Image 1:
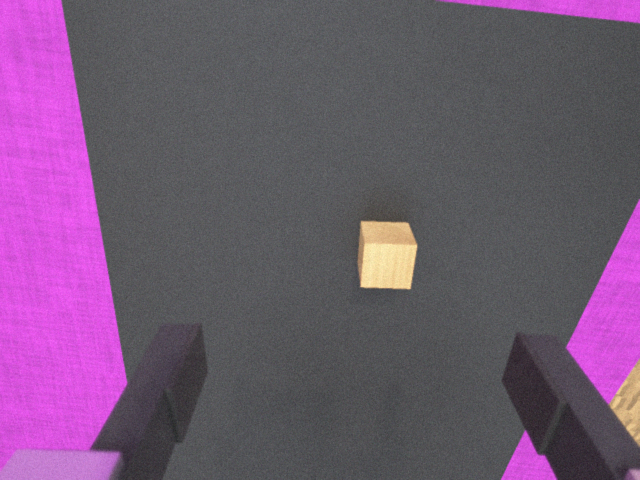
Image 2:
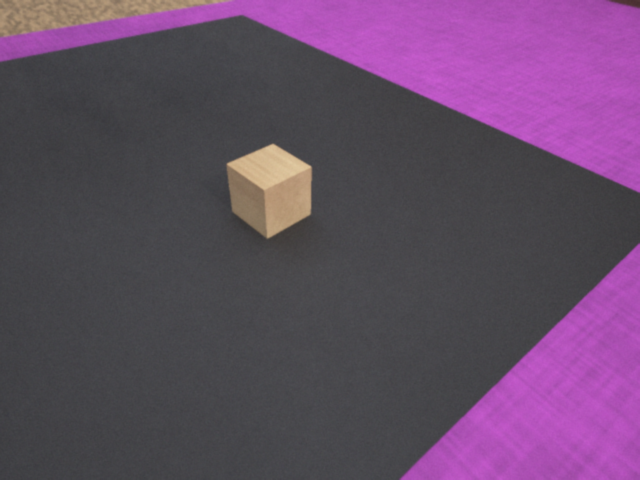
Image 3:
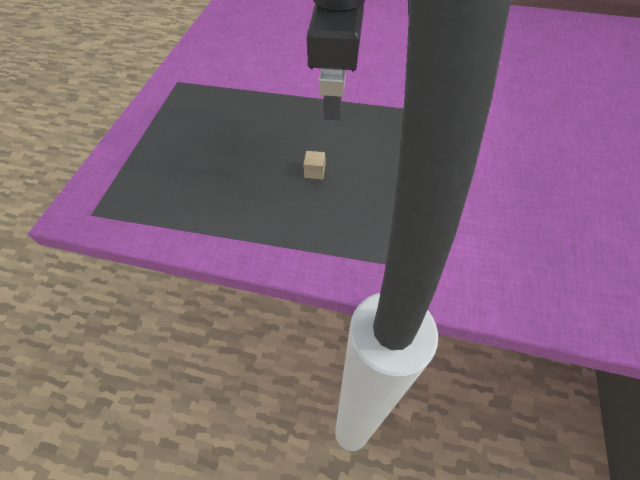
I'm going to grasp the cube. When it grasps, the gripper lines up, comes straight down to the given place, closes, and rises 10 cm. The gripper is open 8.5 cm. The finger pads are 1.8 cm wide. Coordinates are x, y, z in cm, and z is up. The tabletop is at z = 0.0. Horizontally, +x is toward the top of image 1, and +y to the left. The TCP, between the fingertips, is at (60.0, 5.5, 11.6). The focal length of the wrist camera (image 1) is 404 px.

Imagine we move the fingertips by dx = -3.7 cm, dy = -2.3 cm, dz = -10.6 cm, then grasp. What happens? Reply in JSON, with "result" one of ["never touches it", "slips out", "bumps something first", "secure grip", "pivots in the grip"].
{"result": "secure grip"}

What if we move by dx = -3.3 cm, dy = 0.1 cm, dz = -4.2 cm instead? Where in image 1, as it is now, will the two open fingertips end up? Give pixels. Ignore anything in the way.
(241, 337) and (448, 343)
